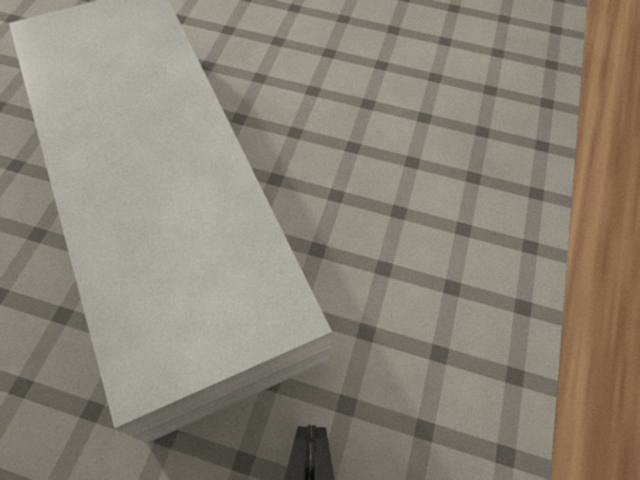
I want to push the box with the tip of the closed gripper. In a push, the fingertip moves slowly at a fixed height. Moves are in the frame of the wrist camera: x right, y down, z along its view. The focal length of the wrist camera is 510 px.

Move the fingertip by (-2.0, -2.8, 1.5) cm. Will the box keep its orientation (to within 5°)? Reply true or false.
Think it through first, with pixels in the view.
The push goes from (310, 445) to (246, 334).
In the view, it goes mostly up.
The center of mass is at (154, 177). Projected to the push's height, it's at (160, 189).
The push's line passes through the center of mass.
Pushing up, through the center of mass, slides it with almost no turn.
Answer: true
